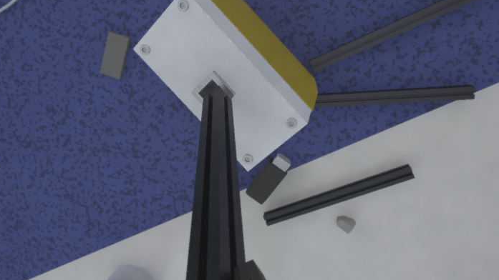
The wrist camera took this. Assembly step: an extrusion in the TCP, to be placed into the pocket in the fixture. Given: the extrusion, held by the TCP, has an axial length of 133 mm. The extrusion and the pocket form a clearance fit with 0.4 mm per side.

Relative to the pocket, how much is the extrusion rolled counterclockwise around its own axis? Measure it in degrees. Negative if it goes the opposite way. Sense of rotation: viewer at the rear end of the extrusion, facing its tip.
-7
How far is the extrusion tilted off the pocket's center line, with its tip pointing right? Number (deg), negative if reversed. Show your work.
Tip at [217, 99]
50 mm back along its center line: [217, 143]
If it were straight, that would be at [180, 129]
The difference has a component of 34.5 px right
At about 2.49 px/mm, that's 34.5 / 2.49 = 13.9 mm
Its rear end leans asin(13.9 / 50) = 16° that way, so its tip points left
Final answer: -16
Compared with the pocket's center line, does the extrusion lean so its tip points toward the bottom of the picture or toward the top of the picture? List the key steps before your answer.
Tip at [217, 99]
50 mm back along its center line: [217, 143]
If it were straight, that would be at [180, 129]
The difference has a component of 12.3 px toward the bottom of the picture
At about 2.46 px/mm, that's 12.3 / 2.46 = 5.0 mm
Its rear end leans asin(5.0 / 50) = 6° that way, so its tip points toward the top of the picture
Final answer: up
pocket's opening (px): [212, 94]
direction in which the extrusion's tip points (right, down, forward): [0.00, -0.44, 0.90]
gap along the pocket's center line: 7.7 mm
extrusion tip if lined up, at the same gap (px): [207, 97]
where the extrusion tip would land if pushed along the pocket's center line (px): [221, 95]
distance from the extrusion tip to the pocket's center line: 5.1 mm
